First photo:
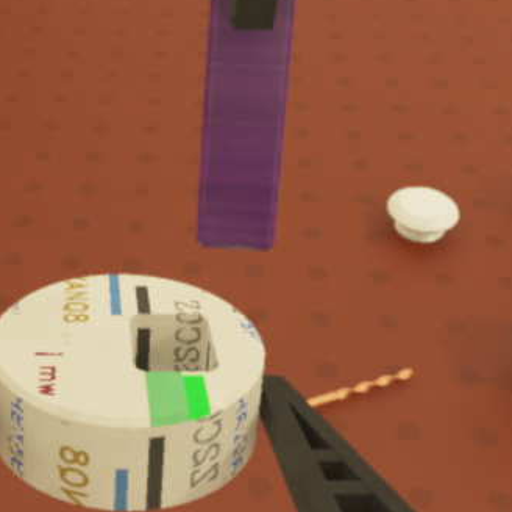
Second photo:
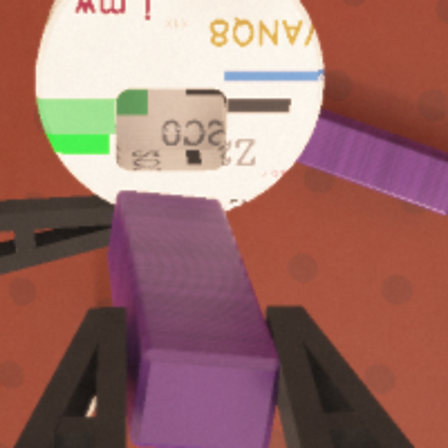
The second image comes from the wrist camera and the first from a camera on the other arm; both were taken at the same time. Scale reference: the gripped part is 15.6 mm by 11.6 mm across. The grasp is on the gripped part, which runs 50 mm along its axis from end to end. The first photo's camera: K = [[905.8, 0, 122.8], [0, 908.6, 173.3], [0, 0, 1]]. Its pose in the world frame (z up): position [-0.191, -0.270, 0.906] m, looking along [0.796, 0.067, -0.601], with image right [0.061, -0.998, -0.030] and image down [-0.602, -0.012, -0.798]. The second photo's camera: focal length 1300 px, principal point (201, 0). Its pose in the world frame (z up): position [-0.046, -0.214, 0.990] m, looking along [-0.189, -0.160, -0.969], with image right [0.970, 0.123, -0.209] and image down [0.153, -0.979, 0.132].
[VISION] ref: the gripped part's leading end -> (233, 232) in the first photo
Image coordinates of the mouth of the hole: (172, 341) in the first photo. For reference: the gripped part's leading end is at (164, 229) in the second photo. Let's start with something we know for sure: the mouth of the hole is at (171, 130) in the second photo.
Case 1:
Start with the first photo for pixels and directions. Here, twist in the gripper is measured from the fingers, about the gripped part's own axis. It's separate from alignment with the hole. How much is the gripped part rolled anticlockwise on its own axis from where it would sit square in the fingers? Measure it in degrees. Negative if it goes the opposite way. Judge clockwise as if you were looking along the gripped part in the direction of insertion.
-7
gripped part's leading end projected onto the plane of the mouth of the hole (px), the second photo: (160, 179)

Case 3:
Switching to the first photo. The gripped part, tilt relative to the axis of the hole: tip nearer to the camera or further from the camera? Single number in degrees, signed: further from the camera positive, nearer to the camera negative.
-4

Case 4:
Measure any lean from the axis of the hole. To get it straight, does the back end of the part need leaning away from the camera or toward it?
Toward the camera

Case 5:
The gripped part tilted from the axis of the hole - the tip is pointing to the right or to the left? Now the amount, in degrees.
0 degrees

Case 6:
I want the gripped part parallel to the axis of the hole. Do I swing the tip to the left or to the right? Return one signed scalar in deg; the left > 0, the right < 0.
0
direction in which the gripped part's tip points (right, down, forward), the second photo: [-0.12, -0.21, 0.97]
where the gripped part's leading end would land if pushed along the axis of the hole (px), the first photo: (223, 346)
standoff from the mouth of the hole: 21 mm
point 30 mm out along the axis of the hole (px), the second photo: (178, 197)
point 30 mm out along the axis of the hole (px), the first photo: (182, 173)

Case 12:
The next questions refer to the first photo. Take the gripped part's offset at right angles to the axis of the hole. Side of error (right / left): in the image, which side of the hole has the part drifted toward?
Right

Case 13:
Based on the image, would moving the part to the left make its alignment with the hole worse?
No
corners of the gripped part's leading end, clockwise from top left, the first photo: (202, 215), (261, 219), (266, 251), (202, 247)
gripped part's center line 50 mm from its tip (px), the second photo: (207, 406)
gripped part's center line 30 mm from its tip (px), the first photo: (247, 41)

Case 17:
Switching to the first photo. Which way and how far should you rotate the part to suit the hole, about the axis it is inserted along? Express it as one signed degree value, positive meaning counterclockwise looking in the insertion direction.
+7°

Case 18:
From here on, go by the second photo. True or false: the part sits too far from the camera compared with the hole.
True

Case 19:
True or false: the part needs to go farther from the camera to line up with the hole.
False
